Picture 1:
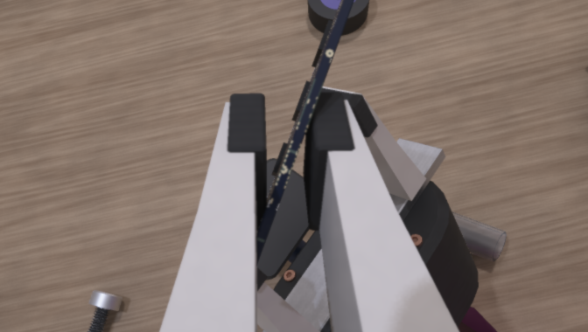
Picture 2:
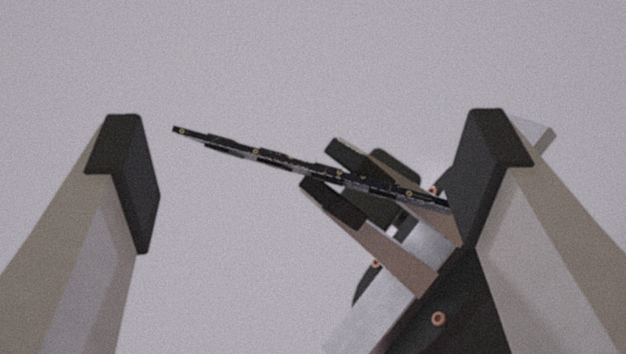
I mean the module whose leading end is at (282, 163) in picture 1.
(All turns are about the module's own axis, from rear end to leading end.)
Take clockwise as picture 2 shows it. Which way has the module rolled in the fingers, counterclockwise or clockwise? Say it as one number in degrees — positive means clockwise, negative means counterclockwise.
-21
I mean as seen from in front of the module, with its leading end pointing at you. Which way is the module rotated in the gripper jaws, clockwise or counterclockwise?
counterclockwise
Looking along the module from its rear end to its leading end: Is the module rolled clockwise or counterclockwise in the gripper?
clockwise
